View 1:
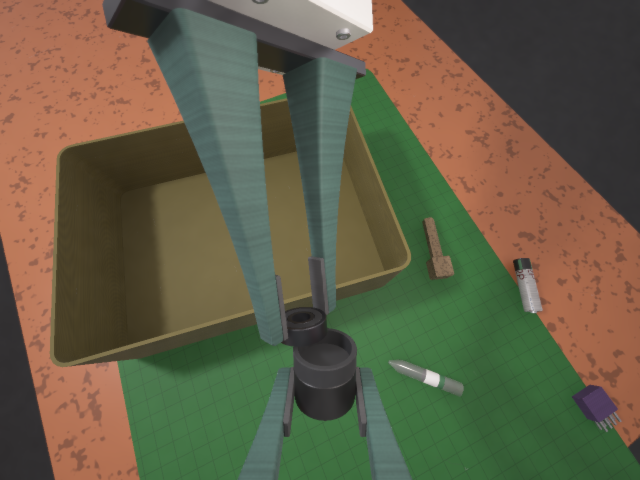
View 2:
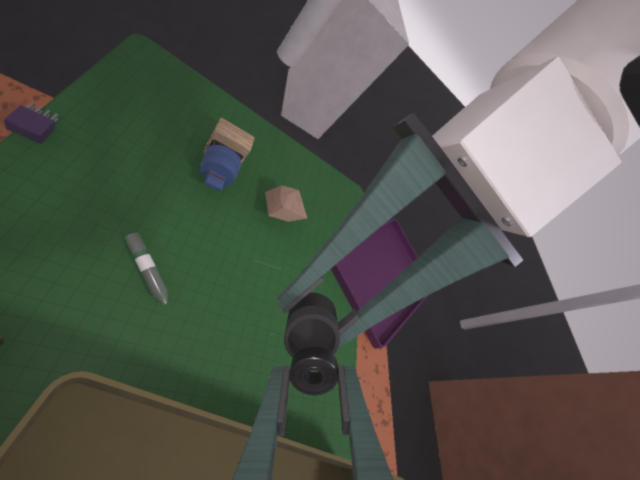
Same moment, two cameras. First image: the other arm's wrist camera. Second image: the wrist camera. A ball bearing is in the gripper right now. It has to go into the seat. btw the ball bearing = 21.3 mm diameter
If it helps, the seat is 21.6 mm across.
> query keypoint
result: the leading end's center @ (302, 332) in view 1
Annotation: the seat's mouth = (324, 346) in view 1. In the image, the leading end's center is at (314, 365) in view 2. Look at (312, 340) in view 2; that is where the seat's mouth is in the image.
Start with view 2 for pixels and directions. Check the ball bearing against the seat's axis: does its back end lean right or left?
Left
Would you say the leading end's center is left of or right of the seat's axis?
Right
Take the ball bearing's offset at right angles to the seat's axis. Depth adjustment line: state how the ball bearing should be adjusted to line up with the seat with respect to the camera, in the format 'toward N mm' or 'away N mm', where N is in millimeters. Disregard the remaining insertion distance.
toward 11.7 mm
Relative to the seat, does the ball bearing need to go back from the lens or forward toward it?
Forward toward the lens, 11.7 mm.
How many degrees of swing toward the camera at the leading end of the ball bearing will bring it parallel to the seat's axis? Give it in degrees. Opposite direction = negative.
-7
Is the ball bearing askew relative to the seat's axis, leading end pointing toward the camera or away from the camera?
Toward
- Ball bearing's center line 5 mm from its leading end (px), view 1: (301, 321)
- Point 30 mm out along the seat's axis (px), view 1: (324, 277)
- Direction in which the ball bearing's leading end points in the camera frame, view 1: [0.06, 0.98, 0.17]
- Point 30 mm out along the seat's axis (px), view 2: (310, 390)
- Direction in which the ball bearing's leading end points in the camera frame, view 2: [0.02, -0.34, 0.94]
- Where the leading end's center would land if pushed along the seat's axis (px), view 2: (314, 363)
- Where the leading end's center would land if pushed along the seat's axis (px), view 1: (302, 335)
